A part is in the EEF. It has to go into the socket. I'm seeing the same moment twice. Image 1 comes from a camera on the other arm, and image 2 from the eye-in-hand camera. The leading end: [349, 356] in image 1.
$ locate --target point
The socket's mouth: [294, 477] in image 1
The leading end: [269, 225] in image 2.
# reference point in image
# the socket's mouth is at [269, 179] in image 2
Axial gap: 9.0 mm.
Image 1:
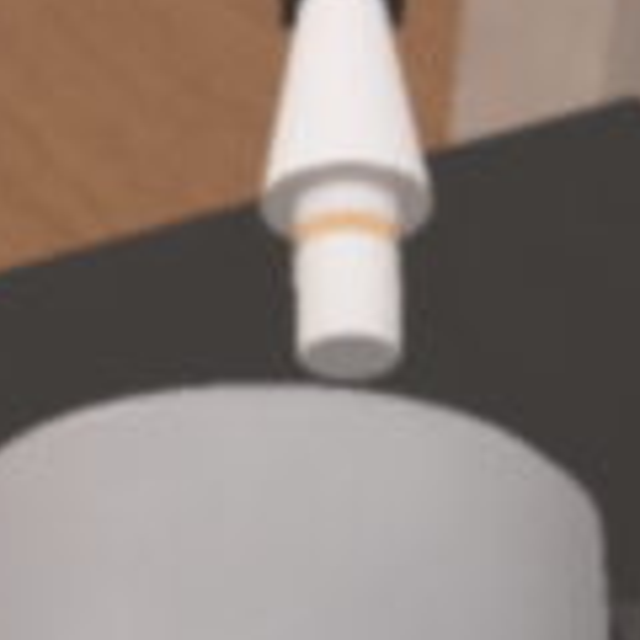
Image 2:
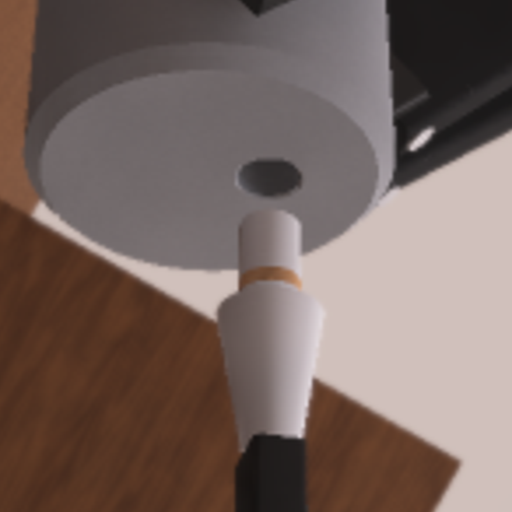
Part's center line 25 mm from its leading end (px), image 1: [342, 41]
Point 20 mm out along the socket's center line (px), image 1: [292, 203]
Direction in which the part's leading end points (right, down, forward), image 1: [0.00, 0.87, -0.50]
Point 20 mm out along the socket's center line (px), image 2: [270, 329]
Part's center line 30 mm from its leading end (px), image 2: [270, 473]
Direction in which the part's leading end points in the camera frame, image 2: [0.00, -0.86, 0.51]
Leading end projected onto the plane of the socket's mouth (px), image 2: [269, 159]
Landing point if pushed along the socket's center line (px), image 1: [352, 483]

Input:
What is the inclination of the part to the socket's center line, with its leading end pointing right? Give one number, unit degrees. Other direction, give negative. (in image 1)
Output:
0

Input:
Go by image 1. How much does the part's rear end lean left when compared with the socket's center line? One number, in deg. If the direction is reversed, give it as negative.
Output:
0

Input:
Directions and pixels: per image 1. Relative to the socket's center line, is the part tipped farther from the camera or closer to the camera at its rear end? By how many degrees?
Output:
0 degrees

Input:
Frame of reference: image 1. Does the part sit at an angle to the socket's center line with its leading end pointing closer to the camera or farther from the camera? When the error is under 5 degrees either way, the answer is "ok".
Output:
ok

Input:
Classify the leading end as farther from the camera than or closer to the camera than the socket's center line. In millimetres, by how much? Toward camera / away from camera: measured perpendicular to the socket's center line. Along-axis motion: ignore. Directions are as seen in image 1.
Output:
Farther, 1.0 mm

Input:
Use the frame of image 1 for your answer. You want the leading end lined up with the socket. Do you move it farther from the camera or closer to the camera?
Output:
Closer
